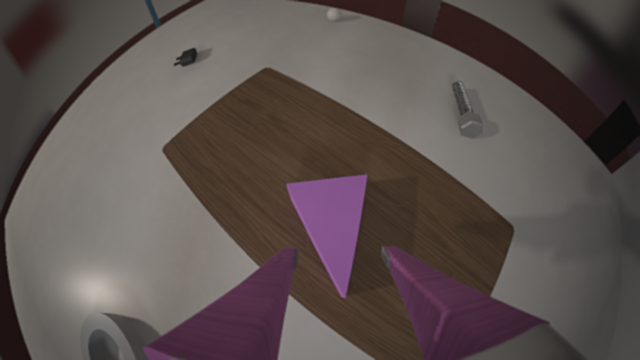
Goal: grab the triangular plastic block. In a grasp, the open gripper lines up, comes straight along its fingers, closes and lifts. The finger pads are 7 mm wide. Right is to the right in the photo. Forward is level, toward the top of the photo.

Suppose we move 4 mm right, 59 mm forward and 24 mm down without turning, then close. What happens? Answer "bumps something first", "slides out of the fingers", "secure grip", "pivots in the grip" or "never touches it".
never touches it

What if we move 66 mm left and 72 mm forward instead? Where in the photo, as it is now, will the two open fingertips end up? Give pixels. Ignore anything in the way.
(215, 148) and (276, 146)

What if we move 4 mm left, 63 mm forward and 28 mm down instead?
(299, 177) and (359, 177)

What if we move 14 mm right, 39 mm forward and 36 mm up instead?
(322, 157) and (415, 158)

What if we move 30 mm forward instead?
(299, 203) and (377, 203)
